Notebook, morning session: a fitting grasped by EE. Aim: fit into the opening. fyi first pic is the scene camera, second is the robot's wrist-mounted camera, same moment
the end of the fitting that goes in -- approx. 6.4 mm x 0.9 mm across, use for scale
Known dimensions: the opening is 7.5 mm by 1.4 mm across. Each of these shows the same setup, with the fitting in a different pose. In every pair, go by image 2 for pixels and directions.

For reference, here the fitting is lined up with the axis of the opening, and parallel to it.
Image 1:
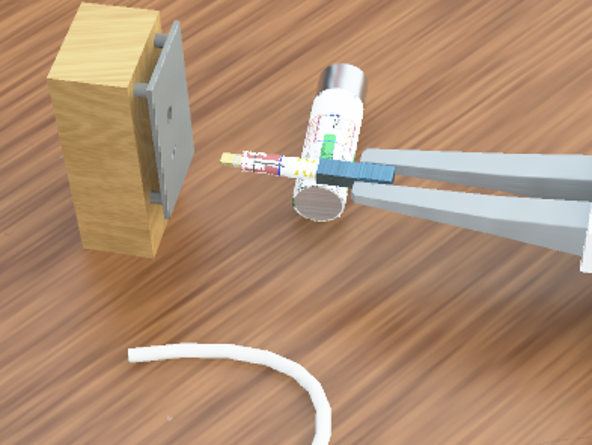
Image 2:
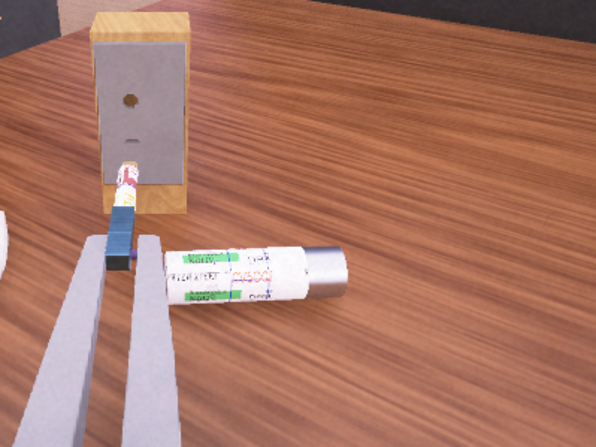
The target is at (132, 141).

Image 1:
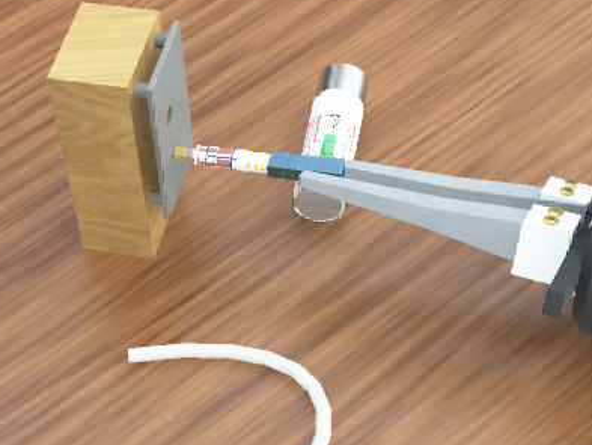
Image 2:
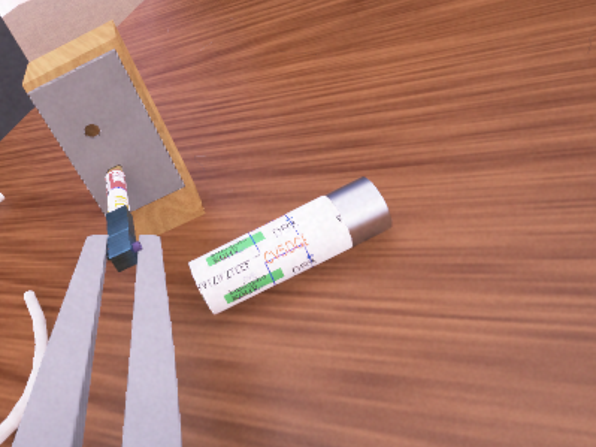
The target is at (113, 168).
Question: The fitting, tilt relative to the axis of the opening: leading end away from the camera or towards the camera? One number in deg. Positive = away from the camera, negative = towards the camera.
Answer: 0.0
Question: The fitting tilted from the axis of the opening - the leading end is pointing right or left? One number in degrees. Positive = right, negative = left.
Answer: 0.0
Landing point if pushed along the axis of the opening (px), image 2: (114, 168)
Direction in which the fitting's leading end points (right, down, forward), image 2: [-0.13, -0.52, 0.85]
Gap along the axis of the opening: 0.2 mm

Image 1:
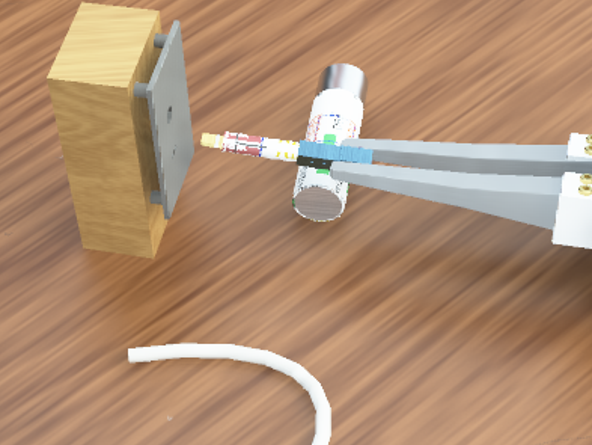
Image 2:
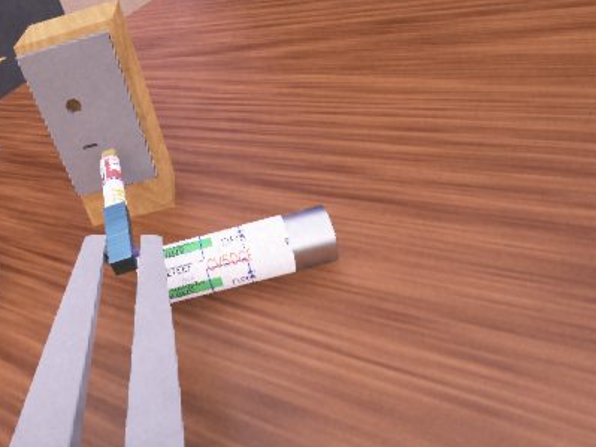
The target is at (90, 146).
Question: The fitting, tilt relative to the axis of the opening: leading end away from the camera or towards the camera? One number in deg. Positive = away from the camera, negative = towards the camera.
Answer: -3.8
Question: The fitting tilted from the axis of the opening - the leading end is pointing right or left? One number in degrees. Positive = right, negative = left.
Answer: -10.5
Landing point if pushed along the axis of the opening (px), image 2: (110, 141)
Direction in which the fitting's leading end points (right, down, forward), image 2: [-0.16, -0.65, 0.74]
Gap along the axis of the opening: 8.5 mm
